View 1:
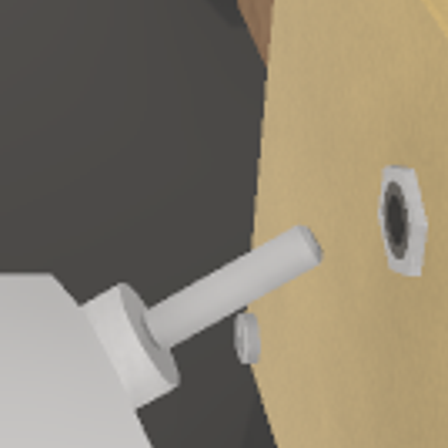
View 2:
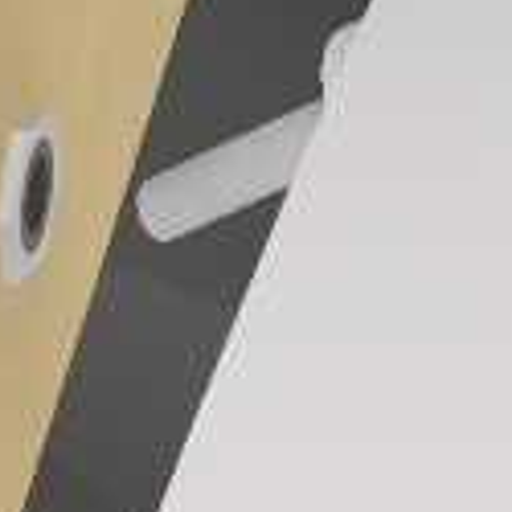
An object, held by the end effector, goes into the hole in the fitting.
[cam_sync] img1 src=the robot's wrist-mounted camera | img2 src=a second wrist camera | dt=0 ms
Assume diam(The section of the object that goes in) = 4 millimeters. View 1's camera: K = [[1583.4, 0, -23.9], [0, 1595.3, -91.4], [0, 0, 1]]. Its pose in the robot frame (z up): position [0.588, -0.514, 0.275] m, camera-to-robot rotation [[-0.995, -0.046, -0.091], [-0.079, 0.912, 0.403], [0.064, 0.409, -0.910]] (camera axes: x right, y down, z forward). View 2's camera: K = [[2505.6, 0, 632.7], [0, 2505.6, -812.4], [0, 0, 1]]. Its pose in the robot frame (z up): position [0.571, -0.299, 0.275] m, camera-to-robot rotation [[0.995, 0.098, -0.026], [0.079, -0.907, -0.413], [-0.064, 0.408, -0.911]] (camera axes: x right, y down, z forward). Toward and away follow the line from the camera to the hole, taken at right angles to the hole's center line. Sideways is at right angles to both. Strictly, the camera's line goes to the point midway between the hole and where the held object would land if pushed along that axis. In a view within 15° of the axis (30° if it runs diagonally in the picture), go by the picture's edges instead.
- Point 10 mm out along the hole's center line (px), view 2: (186, 202)
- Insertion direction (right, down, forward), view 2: [-1.00, -0.03, 0.06]
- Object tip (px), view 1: (315, 240)
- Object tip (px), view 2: (150, 213)
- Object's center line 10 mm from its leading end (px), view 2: (272, 156)
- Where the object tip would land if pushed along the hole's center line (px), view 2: (28, 207)

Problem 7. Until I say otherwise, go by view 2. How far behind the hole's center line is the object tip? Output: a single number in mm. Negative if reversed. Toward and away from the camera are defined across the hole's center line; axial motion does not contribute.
-2

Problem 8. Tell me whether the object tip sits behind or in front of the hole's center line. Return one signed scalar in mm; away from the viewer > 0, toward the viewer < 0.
-2
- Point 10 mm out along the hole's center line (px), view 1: (290, 224)
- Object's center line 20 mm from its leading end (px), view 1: (131, 344)
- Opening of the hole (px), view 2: (36, 195)
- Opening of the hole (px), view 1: (396, 220)

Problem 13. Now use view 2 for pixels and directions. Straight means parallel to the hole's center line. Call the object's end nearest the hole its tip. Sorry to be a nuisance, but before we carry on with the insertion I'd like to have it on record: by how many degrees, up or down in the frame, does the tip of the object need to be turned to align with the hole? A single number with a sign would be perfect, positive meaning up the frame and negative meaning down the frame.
+22°

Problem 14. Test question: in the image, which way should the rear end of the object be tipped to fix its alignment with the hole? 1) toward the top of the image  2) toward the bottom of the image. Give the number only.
2
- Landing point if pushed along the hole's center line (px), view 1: (400, 237)

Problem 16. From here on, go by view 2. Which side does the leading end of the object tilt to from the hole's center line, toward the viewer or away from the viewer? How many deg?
Away, 26 degrees

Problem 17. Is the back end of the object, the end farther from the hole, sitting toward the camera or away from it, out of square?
Toward the camera

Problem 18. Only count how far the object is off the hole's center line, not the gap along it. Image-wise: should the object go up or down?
Up

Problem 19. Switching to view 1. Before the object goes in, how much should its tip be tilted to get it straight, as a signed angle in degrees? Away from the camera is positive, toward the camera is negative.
+21°

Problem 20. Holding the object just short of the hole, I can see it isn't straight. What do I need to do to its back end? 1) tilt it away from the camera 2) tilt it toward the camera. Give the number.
2
